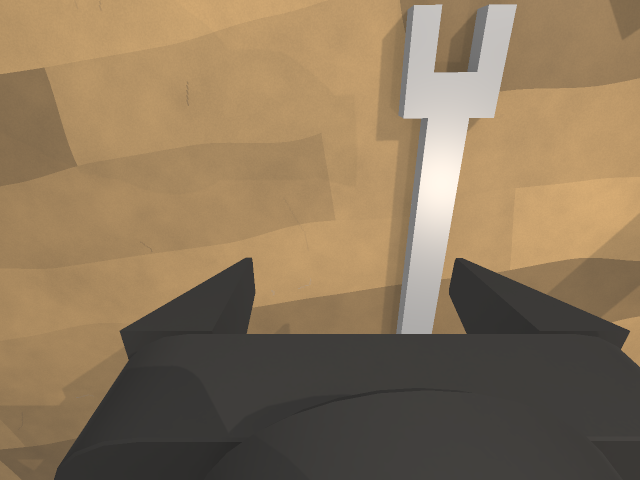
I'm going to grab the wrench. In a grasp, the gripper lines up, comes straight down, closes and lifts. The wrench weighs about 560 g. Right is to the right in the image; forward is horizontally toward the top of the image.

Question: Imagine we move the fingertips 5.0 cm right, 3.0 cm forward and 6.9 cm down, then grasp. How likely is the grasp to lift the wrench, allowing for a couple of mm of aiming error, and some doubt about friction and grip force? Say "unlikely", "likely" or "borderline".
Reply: borderline

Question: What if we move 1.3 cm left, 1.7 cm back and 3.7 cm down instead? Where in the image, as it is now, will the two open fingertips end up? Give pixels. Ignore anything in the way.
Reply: (242, 265) and (395, 265)
